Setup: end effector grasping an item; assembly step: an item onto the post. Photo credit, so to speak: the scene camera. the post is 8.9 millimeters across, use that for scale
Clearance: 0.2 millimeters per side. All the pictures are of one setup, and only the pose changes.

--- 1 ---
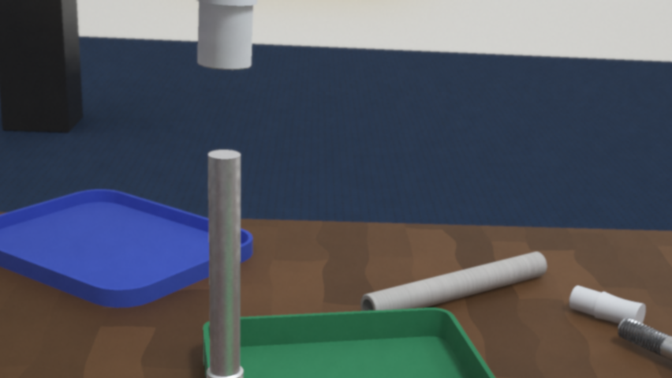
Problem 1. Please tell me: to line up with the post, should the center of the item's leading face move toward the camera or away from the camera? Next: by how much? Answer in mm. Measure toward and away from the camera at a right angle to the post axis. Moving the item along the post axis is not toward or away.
3.9 mm away
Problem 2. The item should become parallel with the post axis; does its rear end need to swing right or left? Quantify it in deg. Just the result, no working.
1.9° left
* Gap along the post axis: 25.7 mm

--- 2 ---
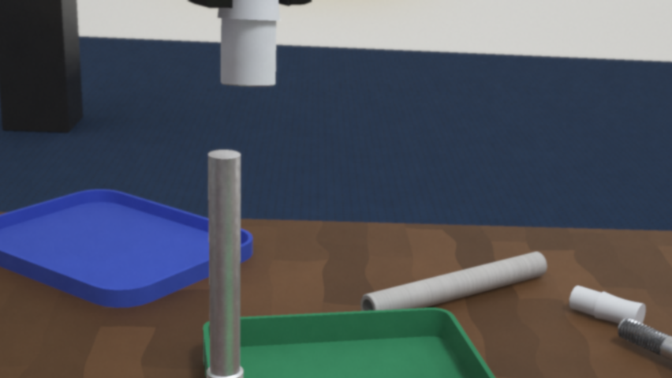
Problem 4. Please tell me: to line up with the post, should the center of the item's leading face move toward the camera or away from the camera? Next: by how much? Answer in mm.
12.0 mm away
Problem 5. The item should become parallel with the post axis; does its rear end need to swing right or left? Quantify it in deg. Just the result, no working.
0.5° left
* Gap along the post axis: 22.4 mm
